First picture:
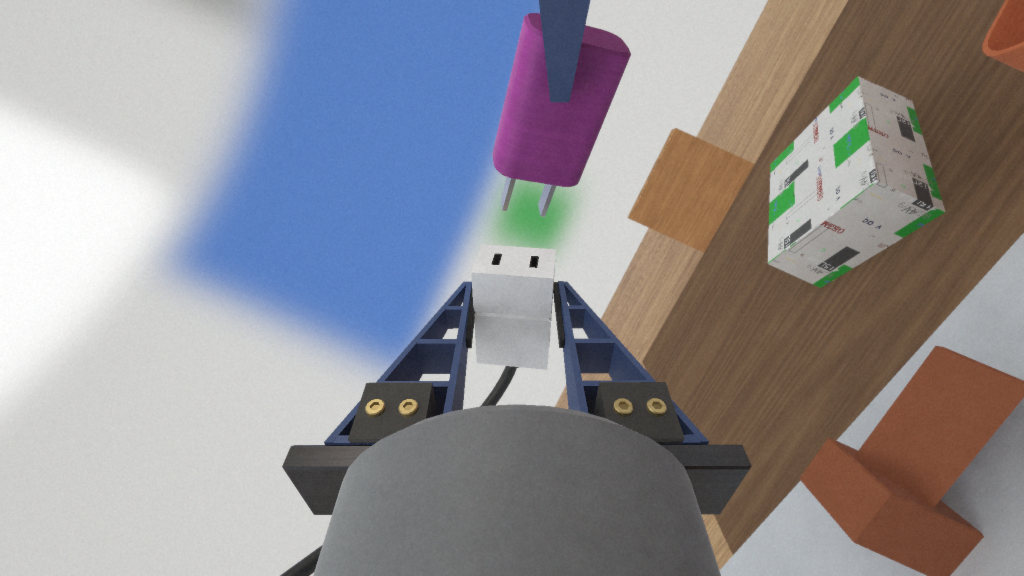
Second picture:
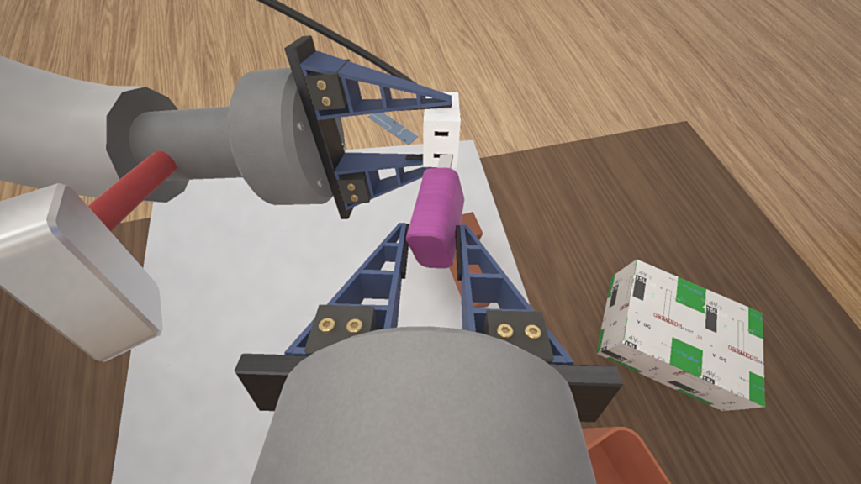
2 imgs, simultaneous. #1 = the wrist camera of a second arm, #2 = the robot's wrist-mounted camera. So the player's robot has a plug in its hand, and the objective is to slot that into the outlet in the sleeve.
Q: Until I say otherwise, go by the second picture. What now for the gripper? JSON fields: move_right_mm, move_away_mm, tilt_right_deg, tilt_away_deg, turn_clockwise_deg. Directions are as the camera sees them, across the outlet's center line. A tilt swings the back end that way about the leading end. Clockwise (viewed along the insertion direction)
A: {"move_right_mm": -4.4, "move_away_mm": -1.9, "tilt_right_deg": 10, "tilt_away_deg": -15, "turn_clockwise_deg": 14}

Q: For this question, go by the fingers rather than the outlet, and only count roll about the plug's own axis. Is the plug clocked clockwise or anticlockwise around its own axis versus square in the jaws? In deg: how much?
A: Anticlockwise, 15°
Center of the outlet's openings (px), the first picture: (515,260)
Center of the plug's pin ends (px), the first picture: (522,208)
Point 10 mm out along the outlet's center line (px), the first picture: (515,234)
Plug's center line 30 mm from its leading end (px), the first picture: (550,121)
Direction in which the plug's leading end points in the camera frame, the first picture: [-0.24, 0.67, 0.70]
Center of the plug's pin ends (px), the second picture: (449,164)
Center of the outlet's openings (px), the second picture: (440,145)
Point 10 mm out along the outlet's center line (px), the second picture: (440,154)
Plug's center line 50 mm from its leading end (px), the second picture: (431,247)
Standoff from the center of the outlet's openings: 17 mm
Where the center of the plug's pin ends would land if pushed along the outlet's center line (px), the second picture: (449,148)
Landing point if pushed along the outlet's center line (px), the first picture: (521,254)

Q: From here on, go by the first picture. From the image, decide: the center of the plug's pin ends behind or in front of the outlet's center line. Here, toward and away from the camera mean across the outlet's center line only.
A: Behind
